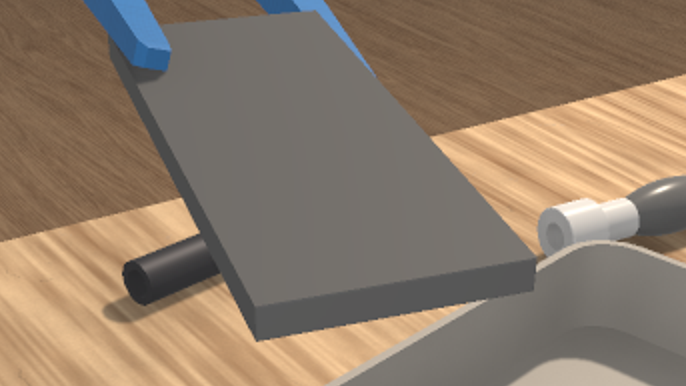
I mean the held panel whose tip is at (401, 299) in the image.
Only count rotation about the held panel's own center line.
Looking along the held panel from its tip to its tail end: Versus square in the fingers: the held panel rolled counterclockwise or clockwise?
Counterclockwise

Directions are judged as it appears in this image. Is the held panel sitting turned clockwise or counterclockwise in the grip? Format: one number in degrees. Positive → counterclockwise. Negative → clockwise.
+15
